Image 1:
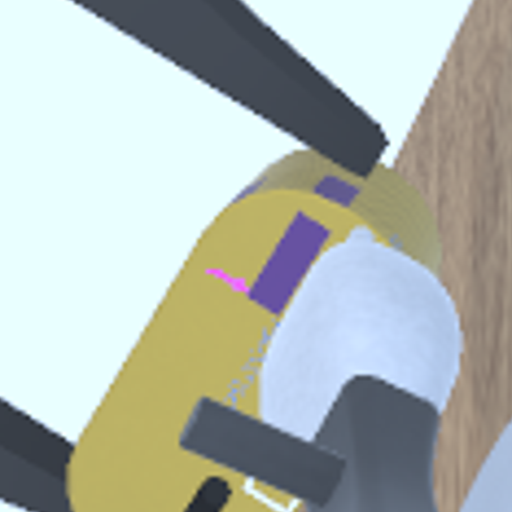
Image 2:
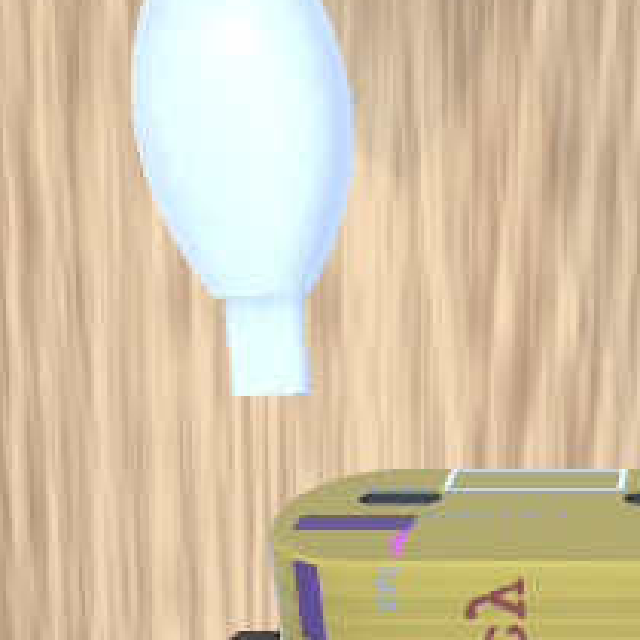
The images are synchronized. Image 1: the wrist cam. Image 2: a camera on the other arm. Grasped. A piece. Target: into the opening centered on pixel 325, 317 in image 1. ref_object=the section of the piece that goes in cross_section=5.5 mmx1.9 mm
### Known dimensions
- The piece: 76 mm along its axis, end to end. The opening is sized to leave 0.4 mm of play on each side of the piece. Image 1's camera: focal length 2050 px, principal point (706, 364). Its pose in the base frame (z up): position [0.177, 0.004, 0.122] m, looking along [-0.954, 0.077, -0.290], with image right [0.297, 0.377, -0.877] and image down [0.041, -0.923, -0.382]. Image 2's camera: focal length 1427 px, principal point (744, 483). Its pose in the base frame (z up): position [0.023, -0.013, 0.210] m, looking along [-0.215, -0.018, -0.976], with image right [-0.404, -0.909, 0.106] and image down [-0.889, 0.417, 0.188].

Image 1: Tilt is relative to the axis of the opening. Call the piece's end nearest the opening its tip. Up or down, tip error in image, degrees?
Up 5.3°
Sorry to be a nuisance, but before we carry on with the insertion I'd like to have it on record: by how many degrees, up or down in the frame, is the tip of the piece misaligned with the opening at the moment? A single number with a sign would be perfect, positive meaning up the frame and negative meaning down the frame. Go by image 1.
+5.3°
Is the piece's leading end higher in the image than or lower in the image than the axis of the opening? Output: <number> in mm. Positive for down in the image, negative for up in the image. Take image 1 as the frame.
-7.5
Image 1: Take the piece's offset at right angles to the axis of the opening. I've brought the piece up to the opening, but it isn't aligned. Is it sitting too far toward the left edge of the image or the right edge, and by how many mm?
The right edge, 4.2 mm
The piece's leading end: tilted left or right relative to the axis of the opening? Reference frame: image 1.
left
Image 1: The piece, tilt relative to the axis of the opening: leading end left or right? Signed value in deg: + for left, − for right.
12.9
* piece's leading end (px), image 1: (350, 257)
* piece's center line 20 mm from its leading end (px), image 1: (359, 363)
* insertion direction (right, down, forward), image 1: [0.04, -0.32, 0.95]
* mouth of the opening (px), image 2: (400, 497)
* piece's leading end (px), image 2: (271, 394)
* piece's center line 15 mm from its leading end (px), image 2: (251, 185)
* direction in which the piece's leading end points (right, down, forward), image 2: [0.05, 0.99, 0.14]
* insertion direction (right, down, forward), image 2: [0.00, 0.93, 0.37]
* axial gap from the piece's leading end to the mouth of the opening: 8.5 mm
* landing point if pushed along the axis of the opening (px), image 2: (284, 501)
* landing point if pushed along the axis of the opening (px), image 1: (371, 228)
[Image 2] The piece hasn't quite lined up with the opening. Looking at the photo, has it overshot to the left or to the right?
It has overshot to the left.
